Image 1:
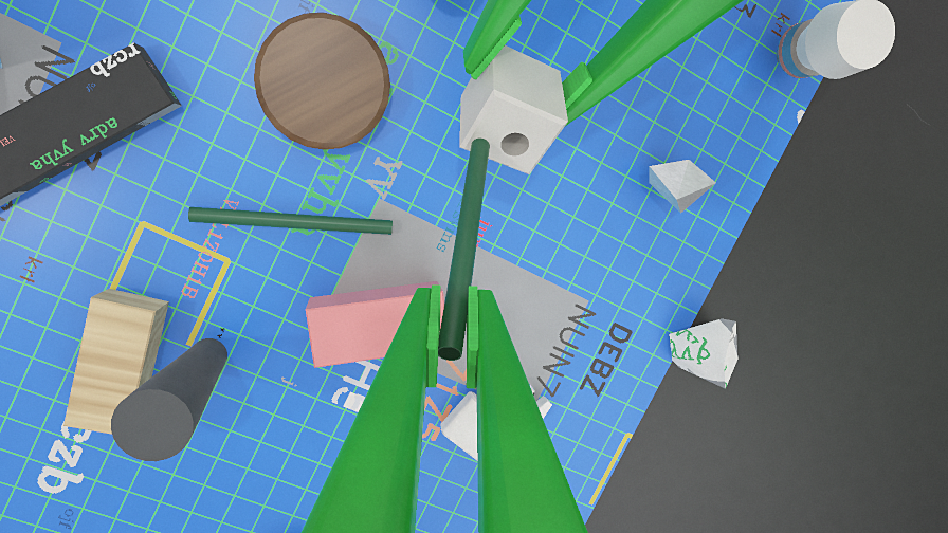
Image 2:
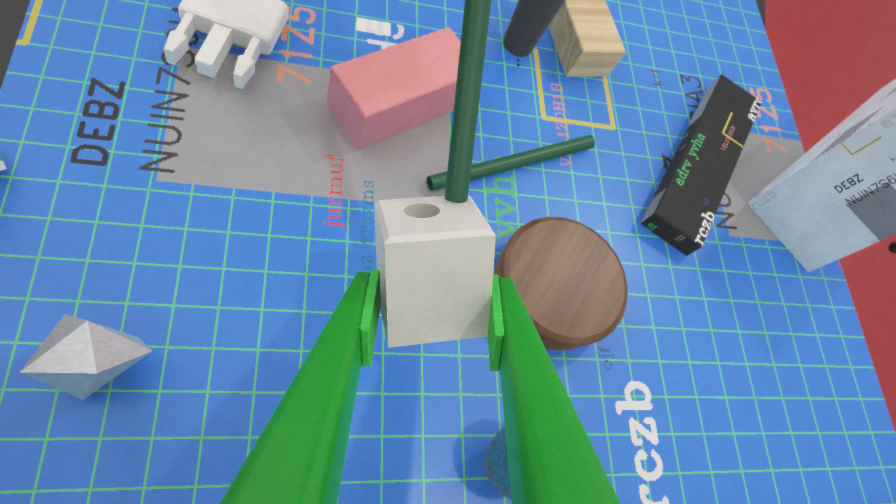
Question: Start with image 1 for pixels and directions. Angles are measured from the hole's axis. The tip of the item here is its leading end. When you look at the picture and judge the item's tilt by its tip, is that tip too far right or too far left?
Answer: The tip is too far right.
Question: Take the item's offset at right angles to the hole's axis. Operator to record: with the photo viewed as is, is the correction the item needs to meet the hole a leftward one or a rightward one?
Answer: Rightward
